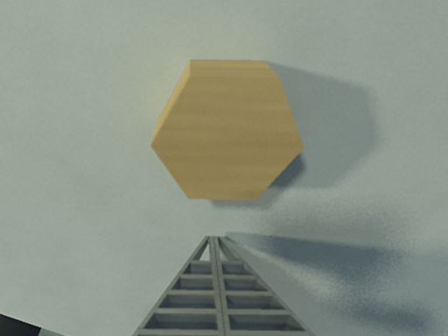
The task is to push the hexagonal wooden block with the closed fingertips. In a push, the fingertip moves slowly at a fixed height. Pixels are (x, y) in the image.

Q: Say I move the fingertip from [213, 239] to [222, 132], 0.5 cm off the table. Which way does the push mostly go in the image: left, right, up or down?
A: up

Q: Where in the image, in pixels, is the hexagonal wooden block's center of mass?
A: [224, 133]

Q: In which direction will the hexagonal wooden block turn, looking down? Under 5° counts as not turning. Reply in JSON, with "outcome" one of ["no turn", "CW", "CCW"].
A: {"outcome": "no turn"}
